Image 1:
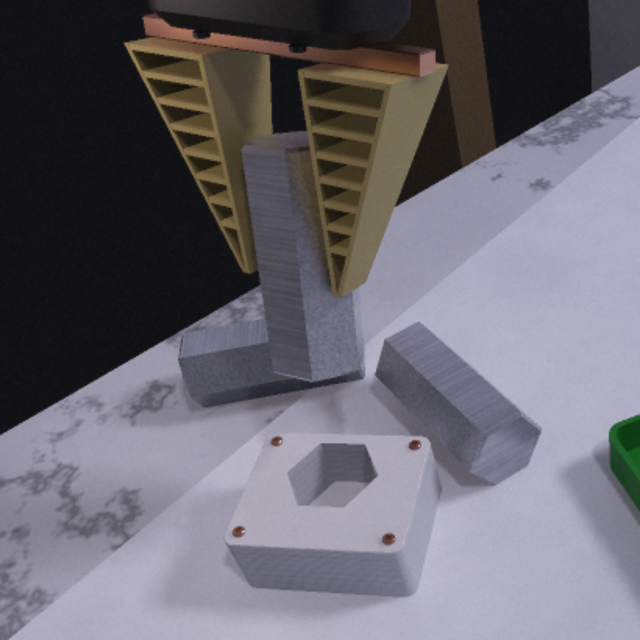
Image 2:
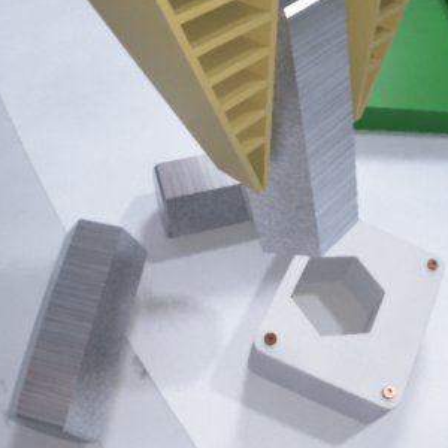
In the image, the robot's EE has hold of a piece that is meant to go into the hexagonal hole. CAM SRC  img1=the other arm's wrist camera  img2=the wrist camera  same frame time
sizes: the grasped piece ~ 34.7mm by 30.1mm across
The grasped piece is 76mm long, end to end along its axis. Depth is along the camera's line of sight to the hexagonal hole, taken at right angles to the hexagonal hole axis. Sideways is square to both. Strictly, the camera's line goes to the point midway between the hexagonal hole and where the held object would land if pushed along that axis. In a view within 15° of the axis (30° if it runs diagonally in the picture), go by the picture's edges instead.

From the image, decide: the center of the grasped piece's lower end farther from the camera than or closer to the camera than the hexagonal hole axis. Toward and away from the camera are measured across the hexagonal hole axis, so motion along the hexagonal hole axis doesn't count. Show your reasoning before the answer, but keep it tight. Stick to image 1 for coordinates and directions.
Image 1: tip at x=320, y=363, hexagonal hole at x=332, y=474
Image 2: tip at x=302, y=219, hexagonal hole at x=339, y=294
Let g be the gap along the axis, d the offset away from image 1's camera, and s the offset to the right in image 1
s ≈ 9.7 mm
In image 1 it looks 38.4 mm out along the axis: 0.71 g + 0.71 d - 0.01 s = 38.4
In image 2 it looks 14.6 mm out along the axis: 0.47 g - 0.5 d + 0.73 s = 14.6
Solving: g = 35.7 mm, d = 18.5 mm
Final answer: Farther

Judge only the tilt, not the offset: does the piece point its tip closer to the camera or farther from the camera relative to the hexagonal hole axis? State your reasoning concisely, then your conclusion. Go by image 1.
If it were straight, the piece would be seen about 52° from end-on
It's seen about 68° from end-on
Its top leans 68 - 52 = 16° farther from the camera, so its tip points closer to the camera
Final answer: Closer

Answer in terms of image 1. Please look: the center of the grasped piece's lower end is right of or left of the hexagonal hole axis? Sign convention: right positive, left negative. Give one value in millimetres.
9.7

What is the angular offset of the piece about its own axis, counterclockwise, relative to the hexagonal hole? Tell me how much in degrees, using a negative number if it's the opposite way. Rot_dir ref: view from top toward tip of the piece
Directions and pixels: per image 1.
-19

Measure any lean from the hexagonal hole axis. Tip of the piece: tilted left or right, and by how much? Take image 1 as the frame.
Left by 12°
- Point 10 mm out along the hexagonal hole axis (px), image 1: x=325, y=455
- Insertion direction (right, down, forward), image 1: [0.13, 0.66, 0.74]
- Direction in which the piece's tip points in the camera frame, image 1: [0.01, 0.87, 0.50]
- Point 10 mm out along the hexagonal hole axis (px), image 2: x=345, y=282
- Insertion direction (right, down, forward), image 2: [-0.17, 0.50, 0.85]
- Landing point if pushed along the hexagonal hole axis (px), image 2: x=285, y=271
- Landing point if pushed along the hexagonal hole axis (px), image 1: x=344, y=433
